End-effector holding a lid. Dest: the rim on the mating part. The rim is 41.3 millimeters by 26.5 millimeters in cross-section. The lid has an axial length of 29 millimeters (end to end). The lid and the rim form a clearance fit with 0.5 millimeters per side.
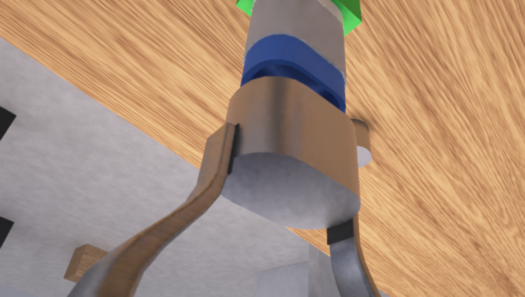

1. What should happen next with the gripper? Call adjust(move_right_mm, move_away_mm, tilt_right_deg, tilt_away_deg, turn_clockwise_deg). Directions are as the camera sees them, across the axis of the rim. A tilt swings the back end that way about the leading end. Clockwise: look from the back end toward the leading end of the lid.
adjust(0.0, 0.0, 0, 0, 0)
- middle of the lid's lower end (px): (292,123)
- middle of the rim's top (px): (293,100)
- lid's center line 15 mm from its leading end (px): (290,157)
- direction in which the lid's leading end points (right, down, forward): [0.09, -0.79, 0.61]
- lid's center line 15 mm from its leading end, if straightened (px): (290,157)
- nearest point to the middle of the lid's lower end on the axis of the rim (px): (292,123)
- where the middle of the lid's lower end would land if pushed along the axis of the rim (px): (293,100)
